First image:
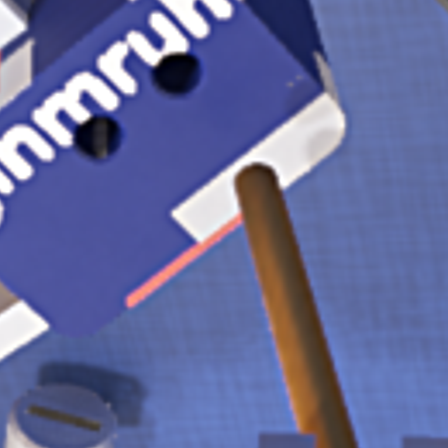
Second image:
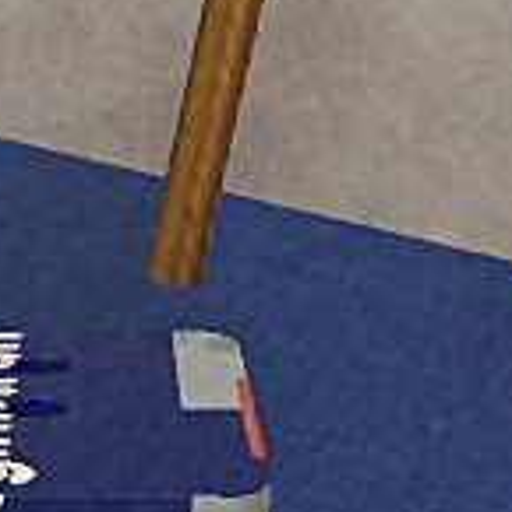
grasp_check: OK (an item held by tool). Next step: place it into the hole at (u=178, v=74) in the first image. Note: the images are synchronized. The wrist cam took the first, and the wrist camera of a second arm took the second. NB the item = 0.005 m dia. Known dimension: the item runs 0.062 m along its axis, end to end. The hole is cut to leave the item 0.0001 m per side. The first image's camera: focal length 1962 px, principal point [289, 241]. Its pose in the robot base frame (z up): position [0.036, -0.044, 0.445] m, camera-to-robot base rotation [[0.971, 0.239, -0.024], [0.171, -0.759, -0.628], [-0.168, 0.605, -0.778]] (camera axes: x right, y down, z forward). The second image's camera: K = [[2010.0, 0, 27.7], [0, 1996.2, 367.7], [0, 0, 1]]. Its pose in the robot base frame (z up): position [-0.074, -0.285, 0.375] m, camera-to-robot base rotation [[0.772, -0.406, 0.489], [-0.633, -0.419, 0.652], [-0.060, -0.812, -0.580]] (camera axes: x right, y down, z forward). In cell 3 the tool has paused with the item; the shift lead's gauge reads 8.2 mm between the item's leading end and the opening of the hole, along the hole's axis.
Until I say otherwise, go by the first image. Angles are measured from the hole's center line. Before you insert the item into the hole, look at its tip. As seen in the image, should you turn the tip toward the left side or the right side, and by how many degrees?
The right side, 4 degrees
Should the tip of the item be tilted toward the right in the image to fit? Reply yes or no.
yes
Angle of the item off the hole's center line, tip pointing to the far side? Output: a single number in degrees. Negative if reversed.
-10
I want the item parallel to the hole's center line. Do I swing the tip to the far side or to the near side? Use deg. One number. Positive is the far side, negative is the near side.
10
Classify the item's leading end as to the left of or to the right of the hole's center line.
right
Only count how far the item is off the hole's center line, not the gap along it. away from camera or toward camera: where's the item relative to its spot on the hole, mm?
away from camera, 10 mm
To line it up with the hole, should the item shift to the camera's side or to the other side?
the camera's side
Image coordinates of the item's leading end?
[255, 180]
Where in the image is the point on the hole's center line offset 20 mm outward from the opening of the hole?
[188, 157]
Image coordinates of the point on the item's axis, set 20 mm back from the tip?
[289, 299]
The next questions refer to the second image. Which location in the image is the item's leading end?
[172, 277]
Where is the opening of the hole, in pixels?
[38, 364]
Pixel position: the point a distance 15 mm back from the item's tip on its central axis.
[208, 116]
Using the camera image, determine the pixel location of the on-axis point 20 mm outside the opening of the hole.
[39, 147]
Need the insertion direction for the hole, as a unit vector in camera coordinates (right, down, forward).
[0.00, 0.95, 0.31]
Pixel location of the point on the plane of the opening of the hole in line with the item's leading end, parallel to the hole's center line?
[170, 364]
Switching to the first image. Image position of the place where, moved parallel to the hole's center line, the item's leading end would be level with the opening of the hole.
[249, 147]
